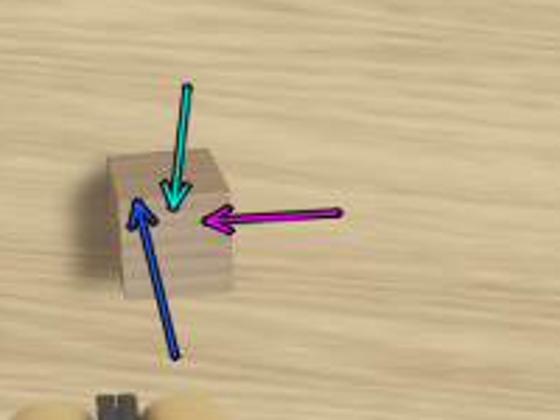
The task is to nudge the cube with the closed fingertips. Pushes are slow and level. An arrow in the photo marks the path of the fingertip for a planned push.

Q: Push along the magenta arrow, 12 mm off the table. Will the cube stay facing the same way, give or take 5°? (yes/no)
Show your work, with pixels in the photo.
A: The push goes from [338, 212] to [207, 220].
In the photo, it goes mostly left.
The center of mass is at [168, 221]. Projected to the push's height, it's at [169, 225].
The push's line passes through the center of mass.
Pushing left, through the center of mass, slides it with almost no turn.
Answer: yes
